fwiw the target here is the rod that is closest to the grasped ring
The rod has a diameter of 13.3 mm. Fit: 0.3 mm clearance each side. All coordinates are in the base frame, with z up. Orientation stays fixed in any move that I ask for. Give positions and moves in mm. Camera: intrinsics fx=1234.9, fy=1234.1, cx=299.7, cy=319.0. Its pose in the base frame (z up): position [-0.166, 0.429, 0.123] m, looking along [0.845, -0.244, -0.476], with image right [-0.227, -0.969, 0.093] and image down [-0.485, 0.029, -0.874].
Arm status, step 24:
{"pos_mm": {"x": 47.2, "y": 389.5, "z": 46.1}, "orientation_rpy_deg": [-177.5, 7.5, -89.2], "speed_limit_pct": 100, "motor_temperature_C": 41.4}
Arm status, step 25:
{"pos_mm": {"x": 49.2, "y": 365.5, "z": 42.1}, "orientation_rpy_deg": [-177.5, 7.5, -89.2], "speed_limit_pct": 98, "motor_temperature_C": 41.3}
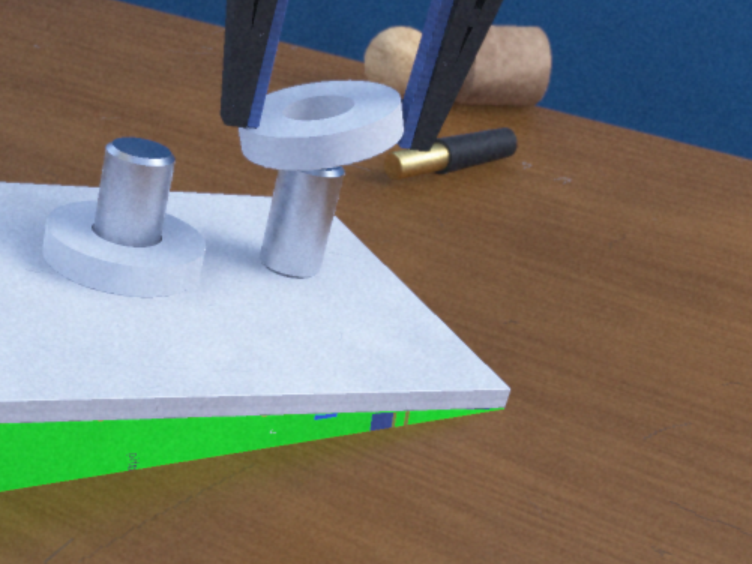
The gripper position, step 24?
{"x": 47.2, "y": 389.5, "z": 46.1}
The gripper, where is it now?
{"x": 49.2, "y": 365.5, "z": 42.1}
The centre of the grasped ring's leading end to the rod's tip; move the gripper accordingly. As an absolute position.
{"x": 59.4, "y": 363.9, "z": 33.8}
